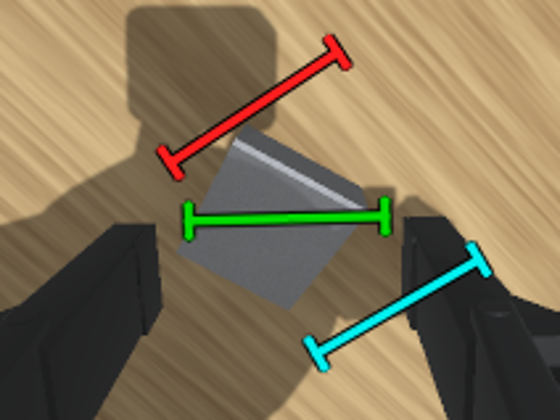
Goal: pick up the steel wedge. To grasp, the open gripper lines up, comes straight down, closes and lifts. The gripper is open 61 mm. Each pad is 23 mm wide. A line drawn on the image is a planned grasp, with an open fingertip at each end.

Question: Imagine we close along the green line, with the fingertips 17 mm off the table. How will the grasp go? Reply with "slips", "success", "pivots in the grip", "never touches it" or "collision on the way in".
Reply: slips
